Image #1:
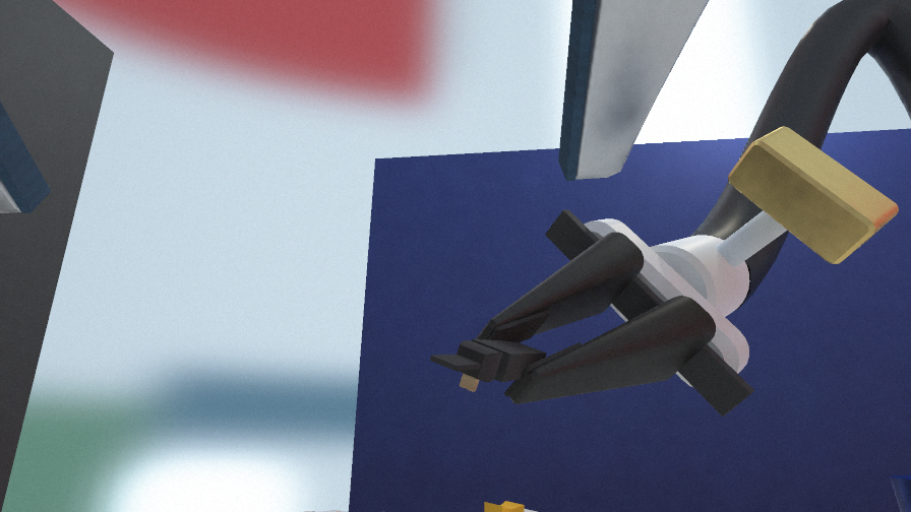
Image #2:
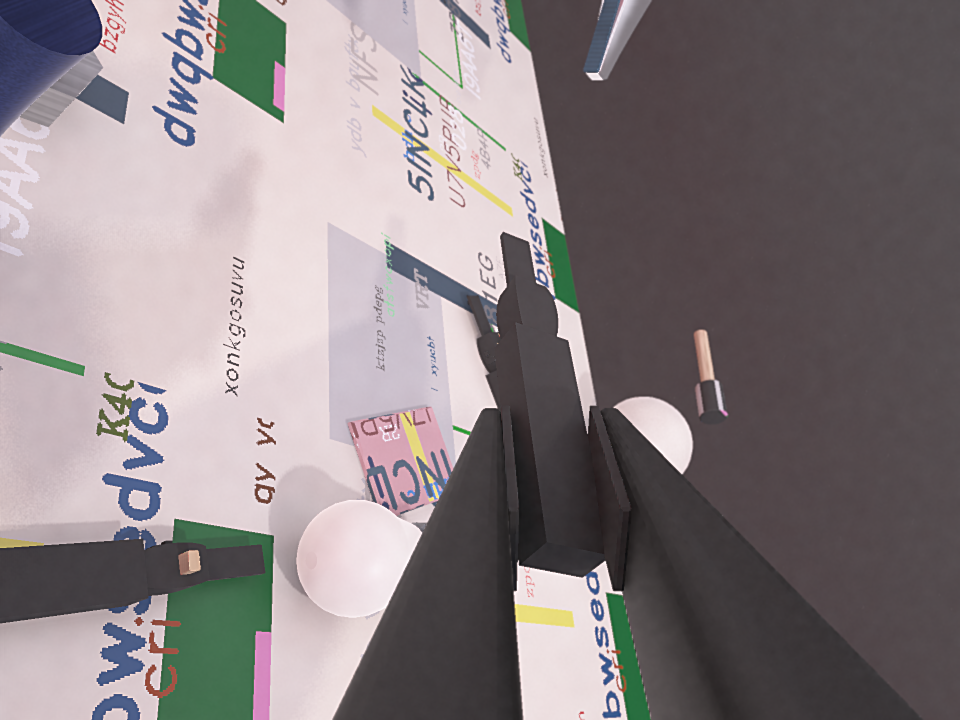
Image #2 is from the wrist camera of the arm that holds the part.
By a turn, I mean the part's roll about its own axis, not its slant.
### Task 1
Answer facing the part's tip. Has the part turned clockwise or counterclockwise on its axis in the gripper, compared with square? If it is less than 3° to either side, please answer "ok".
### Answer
counterclockwise
